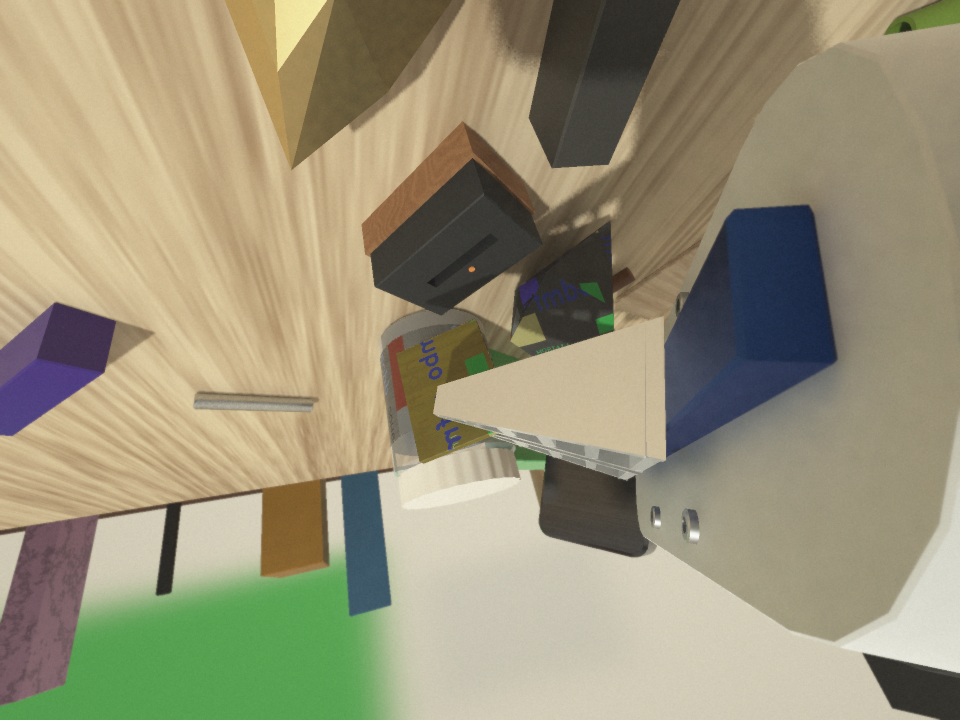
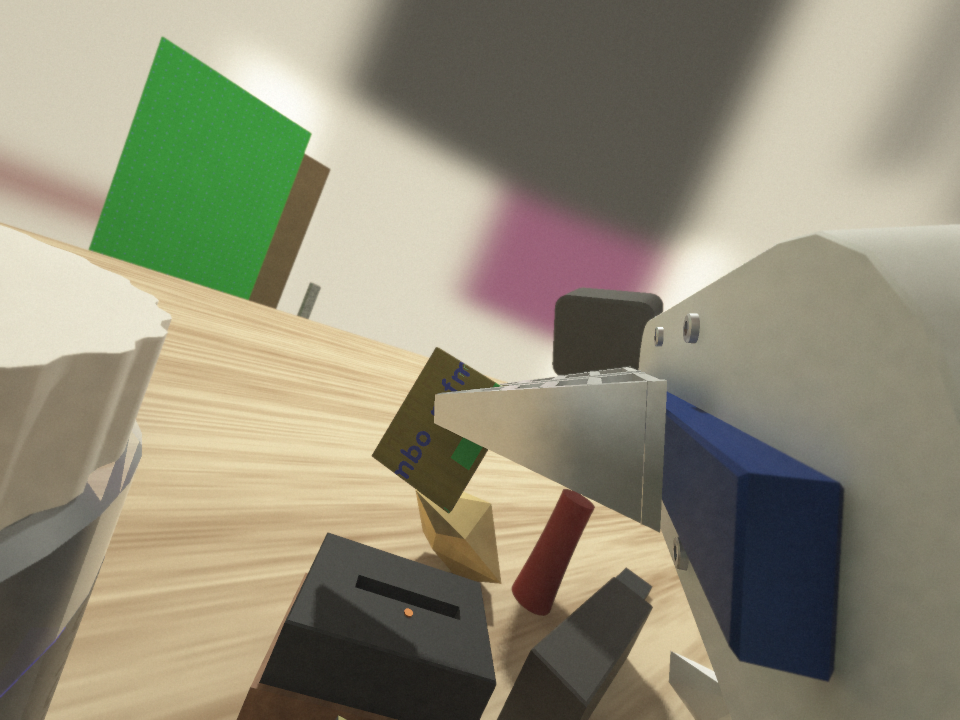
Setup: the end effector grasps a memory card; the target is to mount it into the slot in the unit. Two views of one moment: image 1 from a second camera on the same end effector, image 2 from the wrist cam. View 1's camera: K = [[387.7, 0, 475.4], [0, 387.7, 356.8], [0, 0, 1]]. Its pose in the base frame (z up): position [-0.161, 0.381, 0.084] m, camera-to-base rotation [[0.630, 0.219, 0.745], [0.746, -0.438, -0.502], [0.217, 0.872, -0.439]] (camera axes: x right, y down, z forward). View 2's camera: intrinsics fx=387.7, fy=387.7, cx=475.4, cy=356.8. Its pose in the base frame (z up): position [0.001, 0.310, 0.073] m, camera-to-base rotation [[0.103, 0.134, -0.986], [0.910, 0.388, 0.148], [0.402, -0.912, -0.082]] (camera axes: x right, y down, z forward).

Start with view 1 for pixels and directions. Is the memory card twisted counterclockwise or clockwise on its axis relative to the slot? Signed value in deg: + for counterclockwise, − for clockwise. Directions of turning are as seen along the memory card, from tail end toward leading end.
-24
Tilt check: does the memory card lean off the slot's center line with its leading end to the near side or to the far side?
far side
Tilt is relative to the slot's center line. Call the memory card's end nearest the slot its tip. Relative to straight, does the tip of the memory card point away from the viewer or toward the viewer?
away
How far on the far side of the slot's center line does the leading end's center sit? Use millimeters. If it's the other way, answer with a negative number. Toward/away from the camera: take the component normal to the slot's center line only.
+0.6
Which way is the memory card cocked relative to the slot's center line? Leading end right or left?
left
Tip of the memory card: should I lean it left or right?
Right.
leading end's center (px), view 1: (436, 337)
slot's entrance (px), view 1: (461, 262)
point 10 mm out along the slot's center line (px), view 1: (468, 288)
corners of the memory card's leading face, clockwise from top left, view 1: (395, 353), (475, 318), (477, 322), (399, 356)
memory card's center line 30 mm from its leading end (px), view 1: (465, 436)
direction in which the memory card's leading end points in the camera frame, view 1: [-0.28, -0.80, 0.53]
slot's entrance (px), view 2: (409, 597)
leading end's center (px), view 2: (410, 483)
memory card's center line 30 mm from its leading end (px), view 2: (473, 378)
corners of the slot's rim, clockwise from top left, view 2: (358, 574), (459, 606), (460, 620), (354, 587)
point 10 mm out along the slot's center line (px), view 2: (426, 560)
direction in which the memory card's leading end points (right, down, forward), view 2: [-0.51, 0.86, 0.02]
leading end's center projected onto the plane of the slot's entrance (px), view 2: (373, 566)
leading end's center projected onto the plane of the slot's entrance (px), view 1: (423, 272)
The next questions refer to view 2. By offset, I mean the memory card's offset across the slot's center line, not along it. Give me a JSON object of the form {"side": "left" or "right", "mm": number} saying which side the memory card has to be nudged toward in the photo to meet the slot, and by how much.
{"side": "right", "mm": 11.0}
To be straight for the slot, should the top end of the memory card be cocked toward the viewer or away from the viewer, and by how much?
Toward the viewer, 4°
